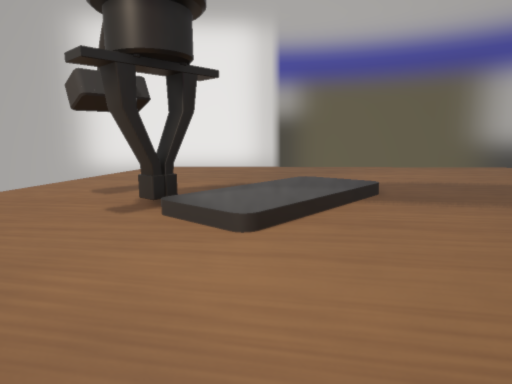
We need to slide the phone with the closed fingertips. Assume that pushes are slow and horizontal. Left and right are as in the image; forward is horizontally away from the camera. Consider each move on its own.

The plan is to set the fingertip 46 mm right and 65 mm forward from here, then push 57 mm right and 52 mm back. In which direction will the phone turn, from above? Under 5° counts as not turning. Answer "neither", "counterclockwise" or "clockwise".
clockwise

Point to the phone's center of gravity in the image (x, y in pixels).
[284, 195]

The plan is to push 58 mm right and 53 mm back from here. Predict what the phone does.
It slides, and turns counterclockwise by about 30° (seen from above).

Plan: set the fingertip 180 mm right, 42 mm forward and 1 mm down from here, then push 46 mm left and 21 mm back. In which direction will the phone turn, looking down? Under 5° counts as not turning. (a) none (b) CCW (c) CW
a
